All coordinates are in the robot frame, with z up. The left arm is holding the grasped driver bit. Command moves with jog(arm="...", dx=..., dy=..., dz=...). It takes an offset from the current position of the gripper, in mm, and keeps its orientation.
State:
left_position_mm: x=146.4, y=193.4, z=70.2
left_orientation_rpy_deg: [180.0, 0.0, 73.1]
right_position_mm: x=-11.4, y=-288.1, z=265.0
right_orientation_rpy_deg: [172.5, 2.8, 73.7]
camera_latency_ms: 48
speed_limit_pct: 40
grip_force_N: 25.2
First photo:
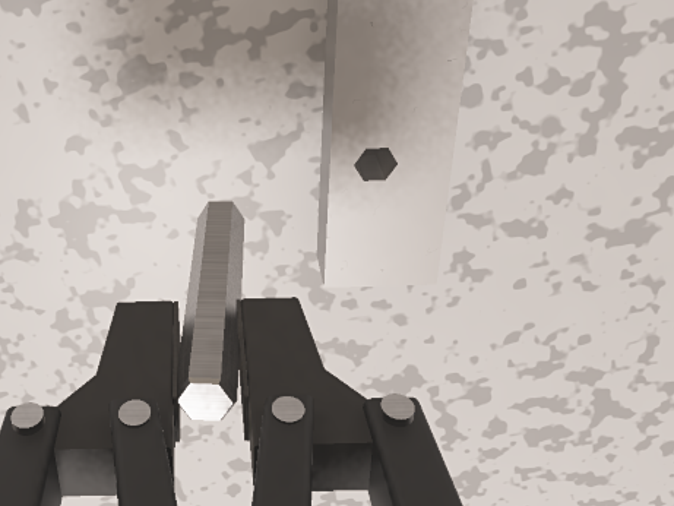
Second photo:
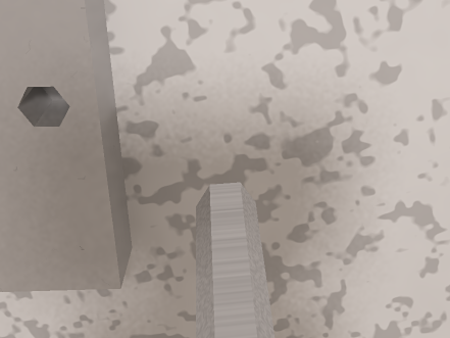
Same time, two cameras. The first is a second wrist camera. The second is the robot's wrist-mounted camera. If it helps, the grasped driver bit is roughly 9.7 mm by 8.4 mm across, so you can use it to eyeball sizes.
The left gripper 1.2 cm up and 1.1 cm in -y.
jog(arm="left", dx=0.0, dy=-11.0, dz=12.0)
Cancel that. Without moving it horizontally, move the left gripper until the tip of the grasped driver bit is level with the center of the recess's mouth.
jog(arm="left", dx=0.0, dy=0.0, dz=-25.4)
